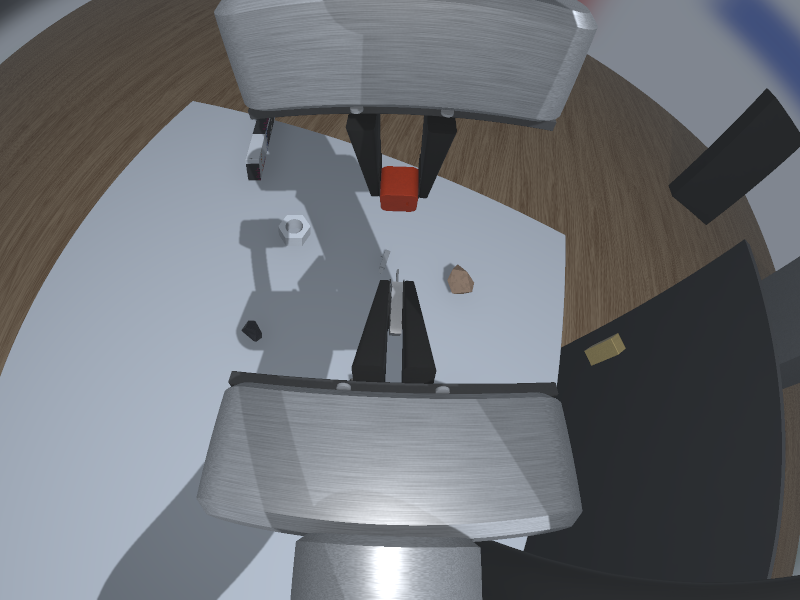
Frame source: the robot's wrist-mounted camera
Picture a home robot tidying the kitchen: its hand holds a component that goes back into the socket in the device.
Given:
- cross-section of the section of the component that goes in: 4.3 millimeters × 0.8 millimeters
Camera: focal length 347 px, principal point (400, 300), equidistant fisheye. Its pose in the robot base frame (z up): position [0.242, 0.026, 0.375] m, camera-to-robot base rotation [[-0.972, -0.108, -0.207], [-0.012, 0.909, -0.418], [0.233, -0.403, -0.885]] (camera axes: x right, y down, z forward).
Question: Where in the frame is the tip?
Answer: (397, 270)
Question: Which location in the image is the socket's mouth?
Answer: (407, 203)
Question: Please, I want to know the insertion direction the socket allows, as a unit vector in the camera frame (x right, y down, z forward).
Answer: [0.04, -0.99, 0.13]
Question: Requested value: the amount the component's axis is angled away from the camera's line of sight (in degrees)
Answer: 67
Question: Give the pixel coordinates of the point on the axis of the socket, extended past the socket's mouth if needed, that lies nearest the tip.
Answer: (405, 270)
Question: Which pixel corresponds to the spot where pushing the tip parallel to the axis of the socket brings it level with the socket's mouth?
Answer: (400, 203)
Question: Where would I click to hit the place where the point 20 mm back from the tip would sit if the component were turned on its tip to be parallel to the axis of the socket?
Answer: (395, 311)
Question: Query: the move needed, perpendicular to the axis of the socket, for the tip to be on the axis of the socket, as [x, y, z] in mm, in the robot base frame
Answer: [-3.5, 0.1, 1.0]
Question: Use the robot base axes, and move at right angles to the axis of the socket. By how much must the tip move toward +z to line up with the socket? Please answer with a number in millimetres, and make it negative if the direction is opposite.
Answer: 1.0
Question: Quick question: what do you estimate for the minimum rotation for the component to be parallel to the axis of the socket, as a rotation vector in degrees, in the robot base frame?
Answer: [-10, 0, 2]
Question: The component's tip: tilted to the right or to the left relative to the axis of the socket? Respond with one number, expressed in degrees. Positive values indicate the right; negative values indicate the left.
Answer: 0
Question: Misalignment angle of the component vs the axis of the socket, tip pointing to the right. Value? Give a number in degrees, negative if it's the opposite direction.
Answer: 0
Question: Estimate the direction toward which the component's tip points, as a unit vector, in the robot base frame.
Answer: [0.01, -0.99, 0.12]
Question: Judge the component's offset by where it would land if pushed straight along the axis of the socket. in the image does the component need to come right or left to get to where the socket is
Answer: right
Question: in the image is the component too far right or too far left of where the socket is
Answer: too far left
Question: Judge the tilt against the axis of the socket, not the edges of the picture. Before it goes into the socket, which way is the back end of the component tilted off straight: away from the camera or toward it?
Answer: The back end is tilted 10° toward the camera.
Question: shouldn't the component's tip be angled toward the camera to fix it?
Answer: yes
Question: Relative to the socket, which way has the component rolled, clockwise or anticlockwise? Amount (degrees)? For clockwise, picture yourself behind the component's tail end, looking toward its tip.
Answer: Hard to tell from this view: probably between 19 degrees clockwise and 33 degrees anticlockwise. A closer look or another angle would help.
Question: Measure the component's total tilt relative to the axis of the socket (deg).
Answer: 10
